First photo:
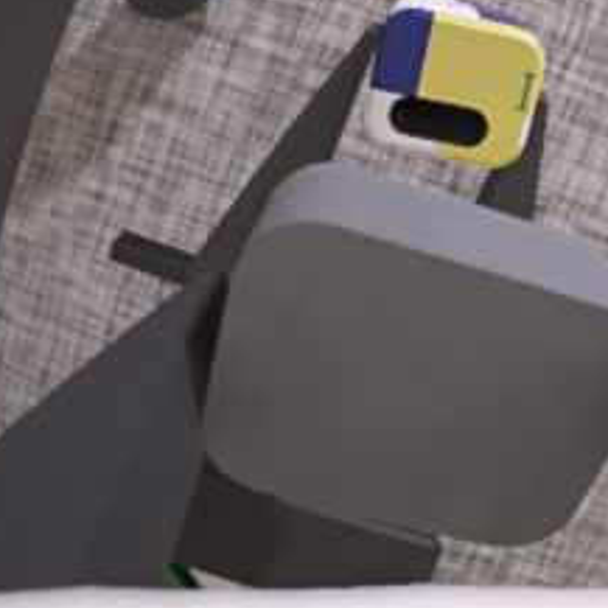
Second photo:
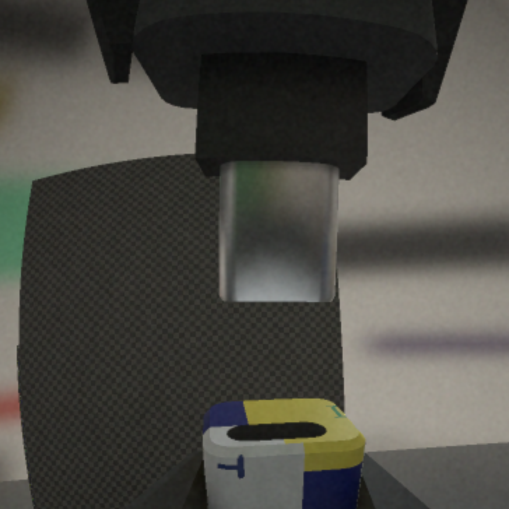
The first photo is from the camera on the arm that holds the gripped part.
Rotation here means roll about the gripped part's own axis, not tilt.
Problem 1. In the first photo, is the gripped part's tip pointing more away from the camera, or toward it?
away
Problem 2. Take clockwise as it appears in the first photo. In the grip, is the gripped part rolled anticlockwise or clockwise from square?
clockwise
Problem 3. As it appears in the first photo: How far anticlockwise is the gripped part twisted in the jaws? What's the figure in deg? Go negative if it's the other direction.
-18
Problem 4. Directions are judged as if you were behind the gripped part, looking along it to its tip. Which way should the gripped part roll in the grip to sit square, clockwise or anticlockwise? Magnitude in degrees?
18 deg anticlockwise
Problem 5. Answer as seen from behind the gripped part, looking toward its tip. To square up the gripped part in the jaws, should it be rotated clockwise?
no
